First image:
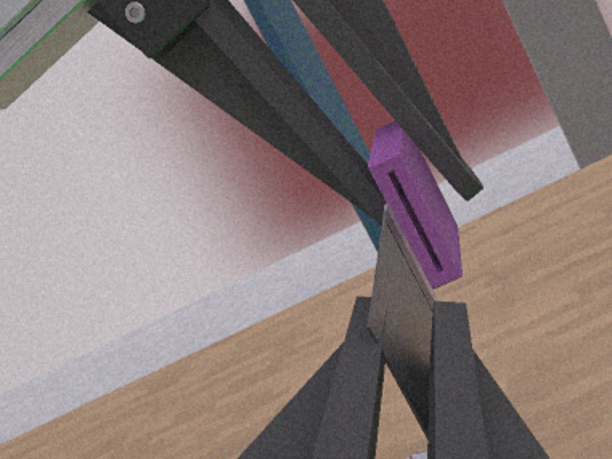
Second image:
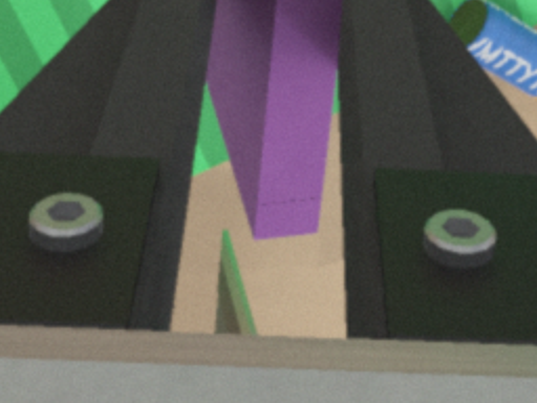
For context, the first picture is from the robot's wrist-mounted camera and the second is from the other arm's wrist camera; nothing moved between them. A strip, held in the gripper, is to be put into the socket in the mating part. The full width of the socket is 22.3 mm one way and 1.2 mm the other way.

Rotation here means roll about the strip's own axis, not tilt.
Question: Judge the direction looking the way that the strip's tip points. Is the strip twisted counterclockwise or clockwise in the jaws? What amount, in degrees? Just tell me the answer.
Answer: Counterclockwise, 29°
